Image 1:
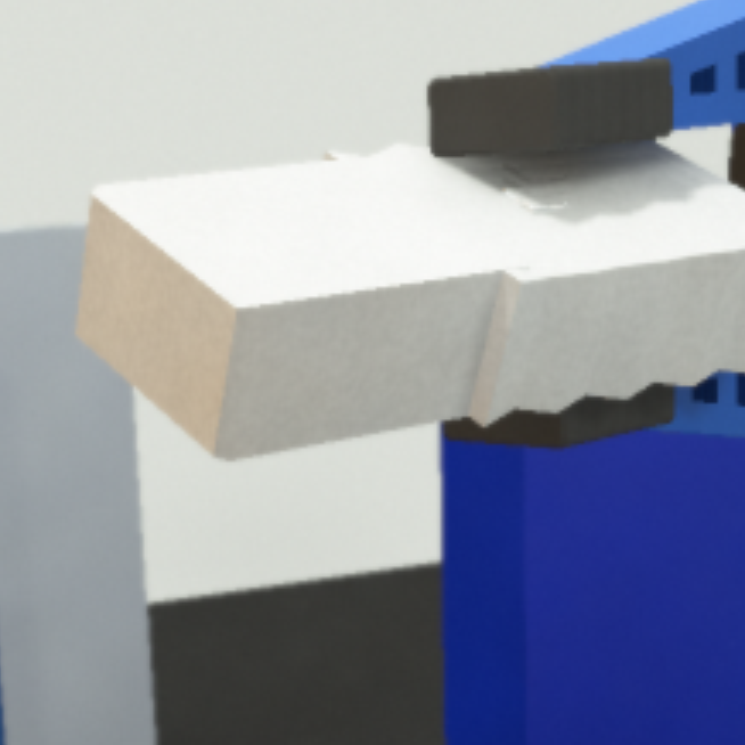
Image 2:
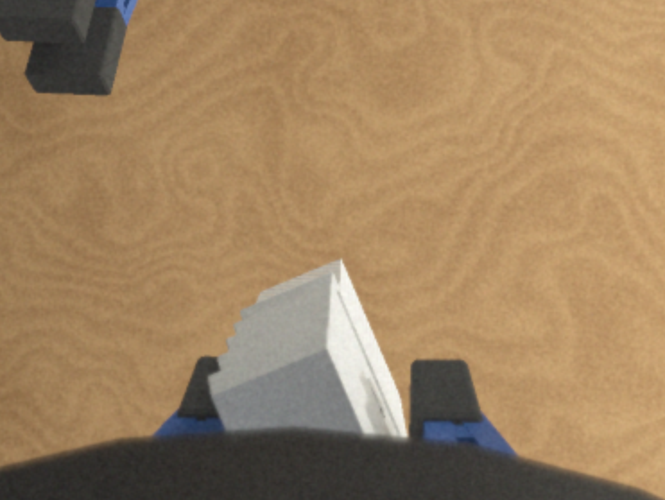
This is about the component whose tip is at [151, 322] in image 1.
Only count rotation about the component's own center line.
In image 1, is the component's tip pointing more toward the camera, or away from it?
Toward
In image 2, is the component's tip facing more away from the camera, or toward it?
Away
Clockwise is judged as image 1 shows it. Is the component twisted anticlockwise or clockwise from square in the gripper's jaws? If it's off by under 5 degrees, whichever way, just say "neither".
Clockwise
